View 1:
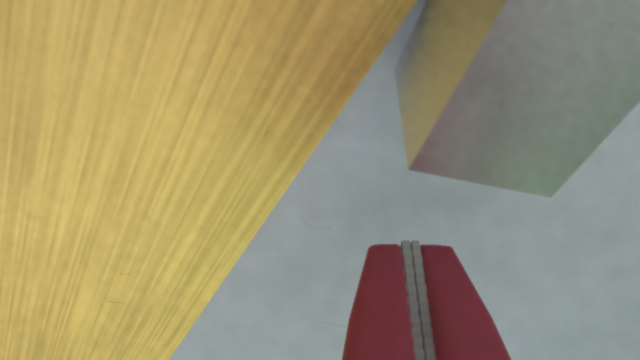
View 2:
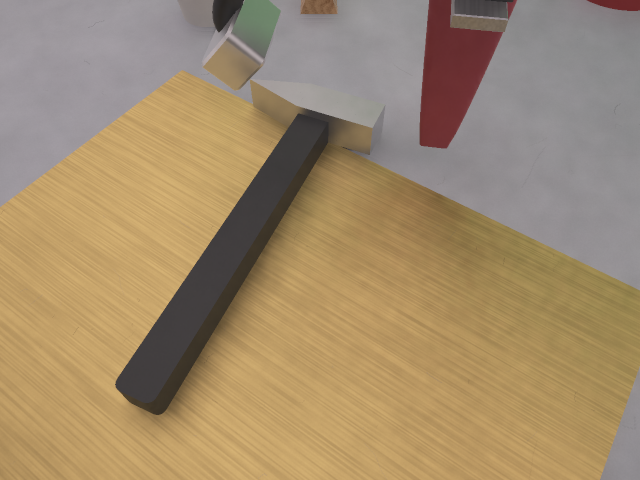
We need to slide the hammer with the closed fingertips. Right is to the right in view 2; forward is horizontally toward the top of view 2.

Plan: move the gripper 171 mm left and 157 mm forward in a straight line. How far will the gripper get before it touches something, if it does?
About 30 mm
